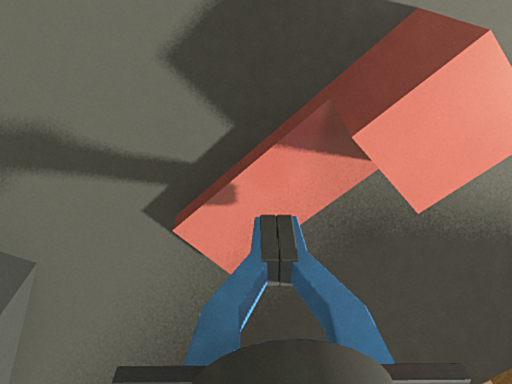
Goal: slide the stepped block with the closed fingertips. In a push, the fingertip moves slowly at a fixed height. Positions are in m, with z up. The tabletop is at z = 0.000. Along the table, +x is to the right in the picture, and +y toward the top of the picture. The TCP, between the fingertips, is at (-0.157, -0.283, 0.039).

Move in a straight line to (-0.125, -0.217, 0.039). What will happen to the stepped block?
It slides, and turns clockwise by about 5° (seen from above).

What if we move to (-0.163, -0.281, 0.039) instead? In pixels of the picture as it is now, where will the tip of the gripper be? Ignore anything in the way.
(263, 222)
